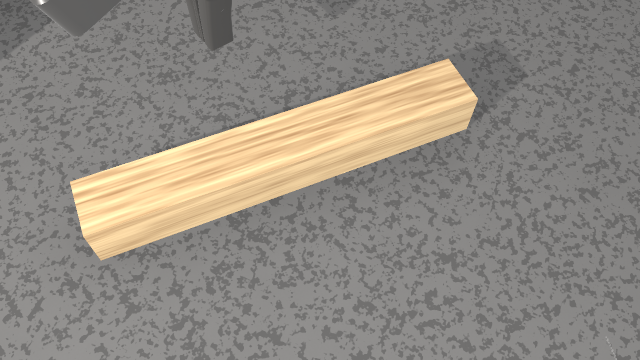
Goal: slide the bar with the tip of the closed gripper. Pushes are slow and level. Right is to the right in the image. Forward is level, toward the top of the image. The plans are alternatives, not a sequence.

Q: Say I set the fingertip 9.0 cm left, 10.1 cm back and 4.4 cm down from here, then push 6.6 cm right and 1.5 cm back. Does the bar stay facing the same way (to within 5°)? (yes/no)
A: no

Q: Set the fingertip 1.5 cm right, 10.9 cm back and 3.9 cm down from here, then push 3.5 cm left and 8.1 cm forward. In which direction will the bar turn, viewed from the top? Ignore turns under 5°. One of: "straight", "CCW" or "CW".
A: CW

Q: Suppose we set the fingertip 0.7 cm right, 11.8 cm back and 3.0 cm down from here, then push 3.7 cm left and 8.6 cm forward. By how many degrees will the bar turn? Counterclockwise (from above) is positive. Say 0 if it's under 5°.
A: -35

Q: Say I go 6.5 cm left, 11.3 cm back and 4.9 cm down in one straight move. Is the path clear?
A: No.

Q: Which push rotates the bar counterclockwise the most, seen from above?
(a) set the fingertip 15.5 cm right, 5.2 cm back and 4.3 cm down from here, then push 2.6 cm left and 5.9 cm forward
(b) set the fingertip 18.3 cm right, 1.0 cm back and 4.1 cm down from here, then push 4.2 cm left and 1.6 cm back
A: (a)

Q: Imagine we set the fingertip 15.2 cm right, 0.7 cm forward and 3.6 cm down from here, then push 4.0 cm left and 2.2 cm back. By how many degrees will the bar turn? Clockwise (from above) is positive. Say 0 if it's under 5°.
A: 0
